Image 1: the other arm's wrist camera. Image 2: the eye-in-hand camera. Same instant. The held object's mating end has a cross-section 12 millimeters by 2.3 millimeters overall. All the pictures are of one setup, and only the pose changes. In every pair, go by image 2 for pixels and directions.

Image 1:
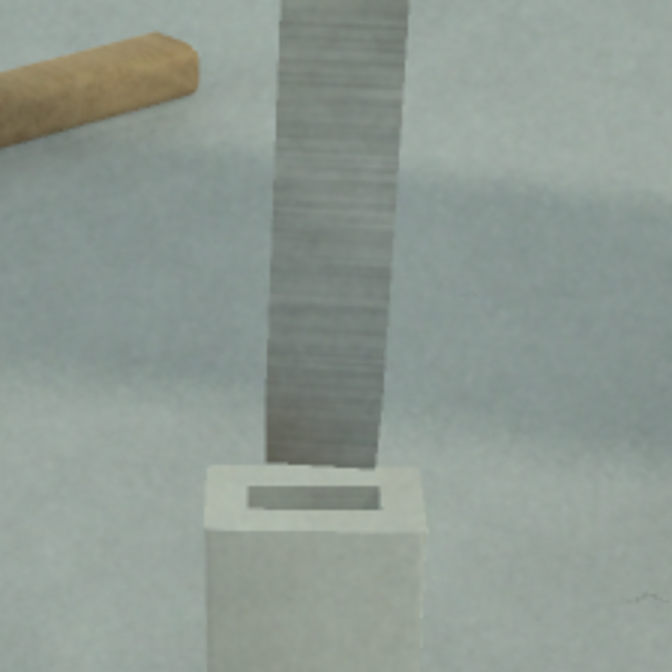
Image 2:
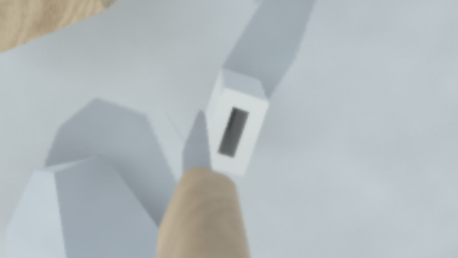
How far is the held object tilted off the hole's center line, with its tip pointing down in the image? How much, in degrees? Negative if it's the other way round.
-2
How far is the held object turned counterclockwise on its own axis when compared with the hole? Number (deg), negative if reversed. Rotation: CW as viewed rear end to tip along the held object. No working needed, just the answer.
-4
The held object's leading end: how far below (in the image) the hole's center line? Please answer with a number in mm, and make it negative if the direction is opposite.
-3.5
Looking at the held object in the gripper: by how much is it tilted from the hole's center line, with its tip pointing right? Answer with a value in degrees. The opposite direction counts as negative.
-2
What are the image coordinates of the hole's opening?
[233, 132]

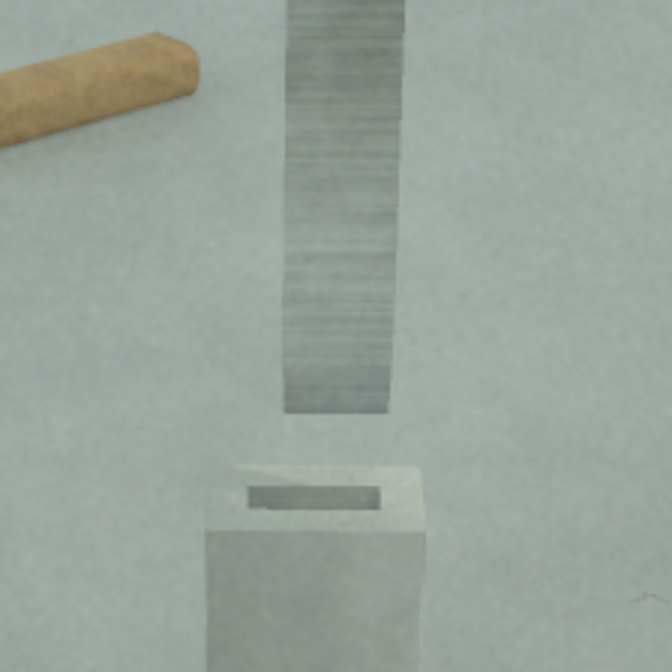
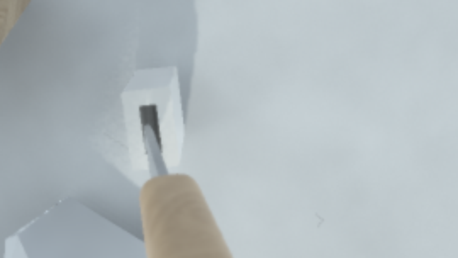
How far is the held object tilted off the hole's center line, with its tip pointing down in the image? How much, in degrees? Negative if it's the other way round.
1
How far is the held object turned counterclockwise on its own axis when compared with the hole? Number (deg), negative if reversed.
-1
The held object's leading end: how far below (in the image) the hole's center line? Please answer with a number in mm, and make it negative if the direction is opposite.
2.2
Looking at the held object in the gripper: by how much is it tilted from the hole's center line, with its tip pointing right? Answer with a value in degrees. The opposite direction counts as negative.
-8
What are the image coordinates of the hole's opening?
[150, 129]

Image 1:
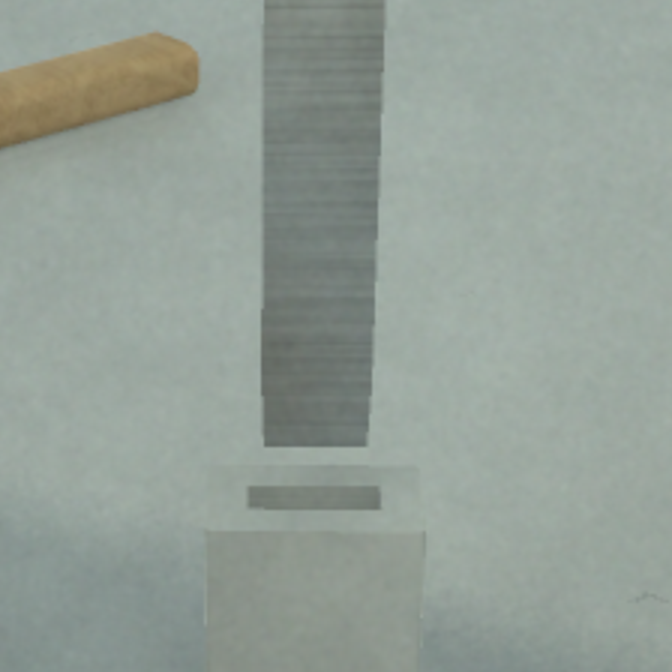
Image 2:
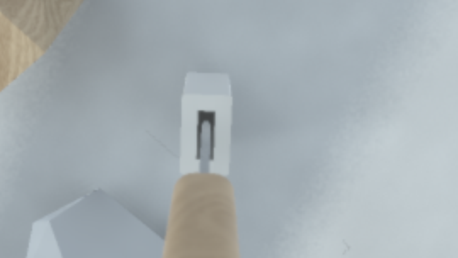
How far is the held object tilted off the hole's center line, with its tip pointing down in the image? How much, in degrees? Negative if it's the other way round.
0
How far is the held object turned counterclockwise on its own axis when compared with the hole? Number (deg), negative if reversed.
0
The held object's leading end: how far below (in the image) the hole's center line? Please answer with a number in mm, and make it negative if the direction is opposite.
0.0
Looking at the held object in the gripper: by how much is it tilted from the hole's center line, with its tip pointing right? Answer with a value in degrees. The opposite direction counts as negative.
0
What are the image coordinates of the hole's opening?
[205, 135]

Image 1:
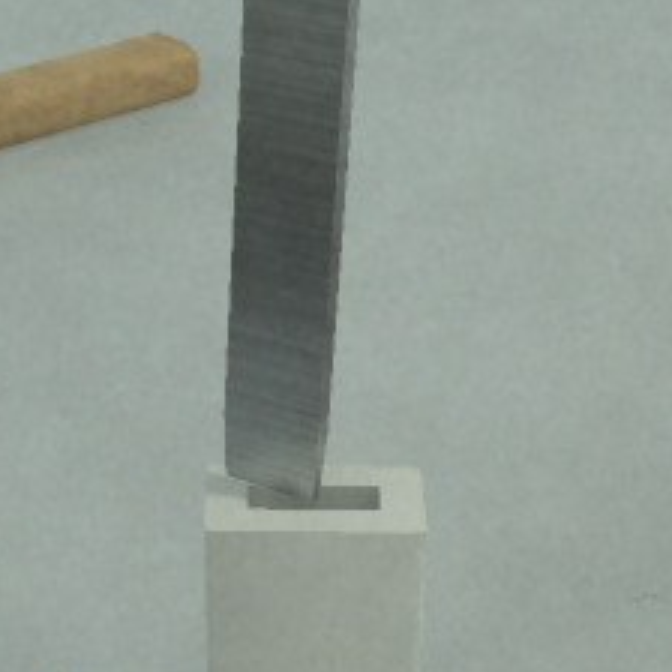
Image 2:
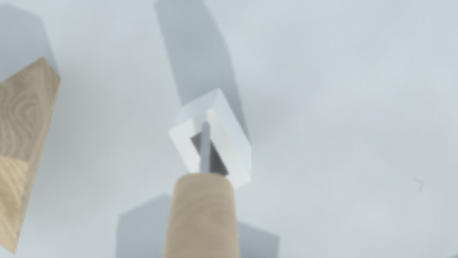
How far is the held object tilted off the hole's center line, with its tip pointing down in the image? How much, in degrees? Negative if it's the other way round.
-1
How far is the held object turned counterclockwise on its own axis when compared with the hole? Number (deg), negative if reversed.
-30
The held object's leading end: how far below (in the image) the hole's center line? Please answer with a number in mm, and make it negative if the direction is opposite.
-4.8
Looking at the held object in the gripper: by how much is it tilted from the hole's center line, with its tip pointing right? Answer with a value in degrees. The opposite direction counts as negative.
-3
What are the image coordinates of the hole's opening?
[209, 156]

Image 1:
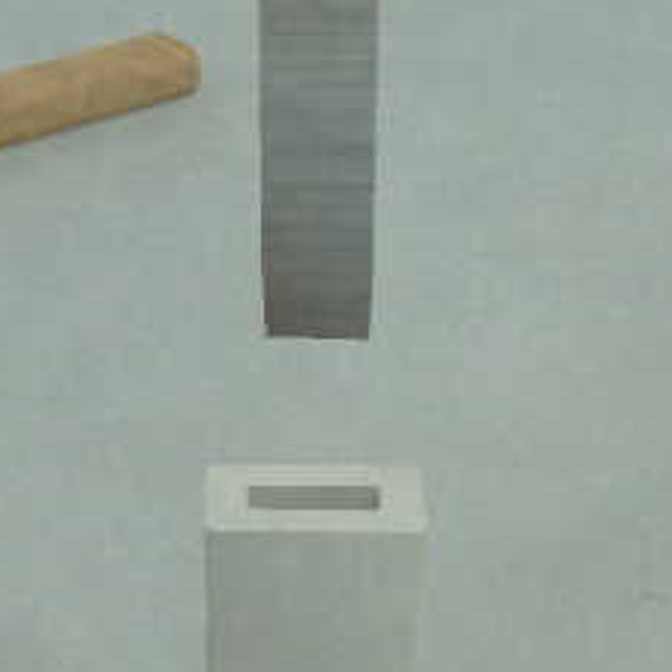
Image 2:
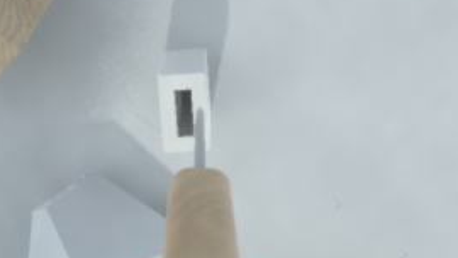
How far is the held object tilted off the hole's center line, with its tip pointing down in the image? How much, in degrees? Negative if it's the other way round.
1
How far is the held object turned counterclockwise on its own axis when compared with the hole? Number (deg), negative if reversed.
-6
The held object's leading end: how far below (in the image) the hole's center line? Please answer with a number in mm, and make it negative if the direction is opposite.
-0.2
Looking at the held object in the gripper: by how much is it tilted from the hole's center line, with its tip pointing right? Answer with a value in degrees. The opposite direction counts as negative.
-1
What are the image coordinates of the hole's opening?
[184, 113]
